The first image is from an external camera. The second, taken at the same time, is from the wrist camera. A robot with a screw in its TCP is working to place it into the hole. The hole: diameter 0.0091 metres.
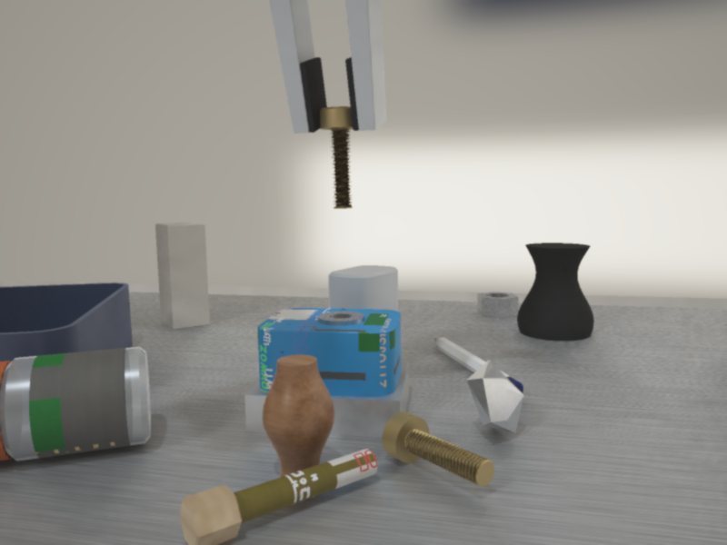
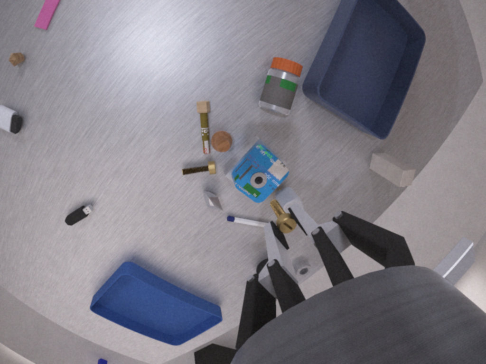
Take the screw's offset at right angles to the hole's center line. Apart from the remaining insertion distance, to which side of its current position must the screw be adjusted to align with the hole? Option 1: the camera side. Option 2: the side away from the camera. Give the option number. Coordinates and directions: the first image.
1
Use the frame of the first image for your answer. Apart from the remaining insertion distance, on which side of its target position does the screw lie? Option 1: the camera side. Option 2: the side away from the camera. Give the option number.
2
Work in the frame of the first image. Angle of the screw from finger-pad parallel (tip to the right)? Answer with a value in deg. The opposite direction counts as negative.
1
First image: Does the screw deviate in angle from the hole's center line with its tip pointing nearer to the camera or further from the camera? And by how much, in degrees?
further, 2 degrees
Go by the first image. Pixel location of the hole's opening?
(341, 316)
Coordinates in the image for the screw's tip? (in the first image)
(343, 208)
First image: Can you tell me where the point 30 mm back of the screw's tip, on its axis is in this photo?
(340, 129)
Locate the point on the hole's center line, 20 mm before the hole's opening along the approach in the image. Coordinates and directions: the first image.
(340, 265)
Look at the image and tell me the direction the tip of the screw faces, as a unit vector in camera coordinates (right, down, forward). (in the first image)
[0.03, 0.99, 0.17]
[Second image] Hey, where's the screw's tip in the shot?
(273, 203)
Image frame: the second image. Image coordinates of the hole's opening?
(258, 180)
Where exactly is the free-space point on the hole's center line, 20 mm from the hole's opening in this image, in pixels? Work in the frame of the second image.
(264, 188)
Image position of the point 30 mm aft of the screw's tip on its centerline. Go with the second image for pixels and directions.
(284, 220)
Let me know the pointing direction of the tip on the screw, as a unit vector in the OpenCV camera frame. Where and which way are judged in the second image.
[-0.18, -0.38, 0.91]
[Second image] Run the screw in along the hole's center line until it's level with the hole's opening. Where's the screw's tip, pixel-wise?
(261, 183)
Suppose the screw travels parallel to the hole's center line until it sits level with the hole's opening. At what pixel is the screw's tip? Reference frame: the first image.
(344, 313)
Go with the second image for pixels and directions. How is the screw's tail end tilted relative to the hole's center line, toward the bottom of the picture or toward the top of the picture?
up
